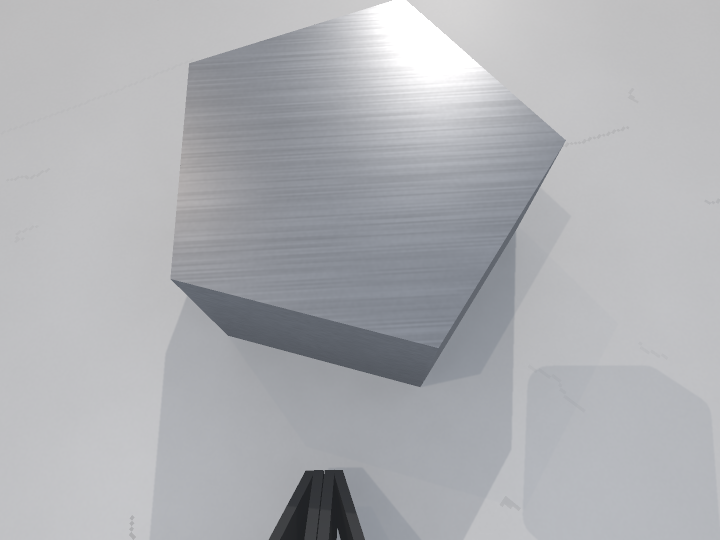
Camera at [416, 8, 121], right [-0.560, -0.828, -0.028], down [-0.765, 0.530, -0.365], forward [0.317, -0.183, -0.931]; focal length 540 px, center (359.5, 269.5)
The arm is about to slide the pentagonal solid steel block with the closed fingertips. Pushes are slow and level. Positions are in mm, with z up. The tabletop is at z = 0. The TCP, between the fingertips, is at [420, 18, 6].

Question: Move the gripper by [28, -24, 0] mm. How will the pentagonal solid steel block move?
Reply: It slides along with almost no turn.
